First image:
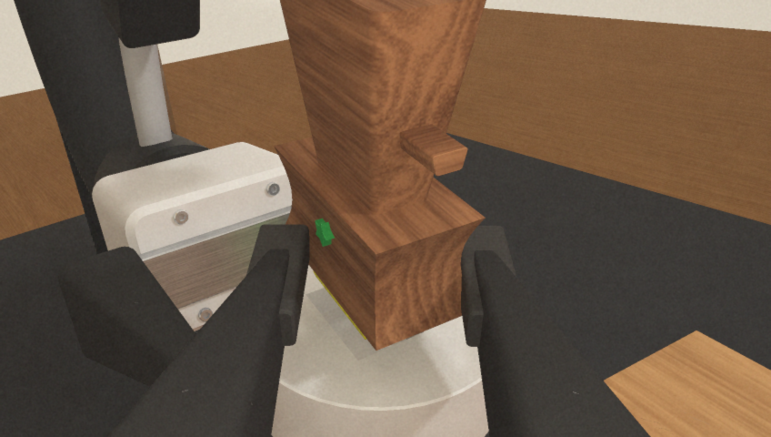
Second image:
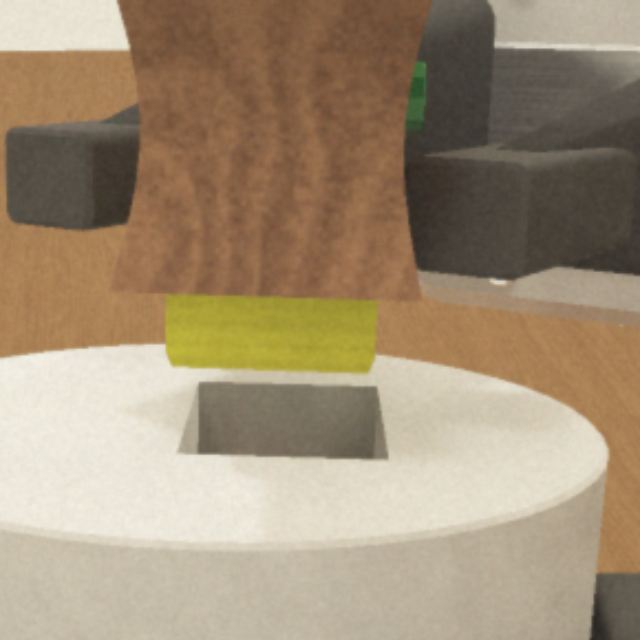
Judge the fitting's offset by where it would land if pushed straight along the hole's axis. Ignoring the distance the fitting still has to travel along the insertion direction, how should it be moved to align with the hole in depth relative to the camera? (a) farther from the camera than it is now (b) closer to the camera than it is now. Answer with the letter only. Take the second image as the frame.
b
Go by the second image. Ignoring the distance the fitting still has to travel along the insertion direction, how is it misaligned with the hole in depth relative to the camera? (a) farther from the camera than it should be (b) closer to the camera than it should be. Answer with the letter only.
a
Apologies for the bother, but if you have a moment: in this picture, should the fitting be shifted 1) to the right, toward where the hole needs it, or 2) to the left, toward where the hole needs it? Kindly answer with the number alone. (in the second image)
1
